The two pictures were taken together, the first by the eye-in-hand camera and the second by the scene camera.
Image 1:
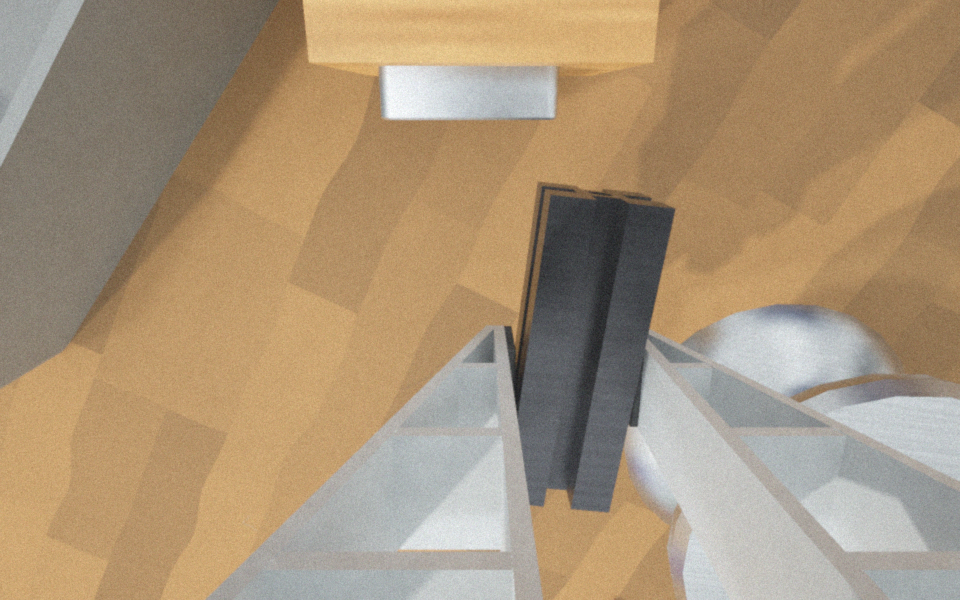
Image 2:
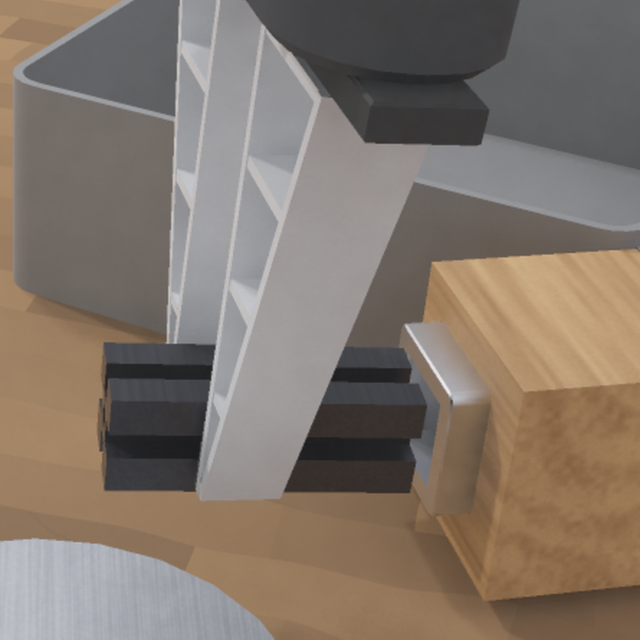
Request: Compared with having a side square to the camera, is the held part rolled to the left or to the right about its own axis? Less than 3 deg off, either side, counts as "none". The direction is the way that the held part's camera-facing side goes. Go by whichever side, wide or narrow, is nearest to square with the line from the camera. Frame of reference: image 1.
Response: right
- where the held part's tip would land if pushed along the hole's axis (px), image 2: (467,414)

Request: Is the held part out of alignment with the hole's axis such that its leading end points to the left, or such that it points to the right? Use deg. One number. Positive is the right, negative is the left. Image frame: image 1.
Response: +6
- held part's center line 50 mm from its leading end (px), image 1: (556,441)
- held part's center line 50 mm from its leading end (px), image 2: (147,416)
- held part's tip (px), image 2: (406,419)
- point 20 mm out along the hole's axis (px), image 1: (471,218)
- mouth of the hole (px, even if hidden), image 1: (470,117)

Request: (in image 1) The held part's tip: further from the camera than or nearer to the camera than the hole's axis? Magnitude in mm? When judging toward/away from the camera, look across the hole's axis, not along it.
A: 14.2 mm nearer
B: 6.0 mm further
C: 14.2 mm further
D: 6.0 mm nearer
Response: A

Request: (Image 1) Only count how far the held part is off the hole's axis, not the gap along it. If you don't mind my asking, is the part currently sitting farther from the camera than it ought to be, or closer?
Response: closer
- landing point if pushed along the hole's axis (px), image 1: (605,120)
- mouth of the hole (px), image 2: (416,419)
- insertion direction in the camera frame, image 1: [0.00, -0.94, -0.34]
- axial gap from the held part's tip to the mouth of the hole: 12.2 mm
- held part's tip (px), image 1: (600,193)
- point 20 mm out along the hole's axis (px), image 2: (324,426)

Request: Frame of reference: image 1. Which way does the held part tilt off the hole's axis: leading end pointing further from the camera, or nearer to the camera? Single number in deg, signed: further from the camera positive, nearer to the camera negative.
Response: +3
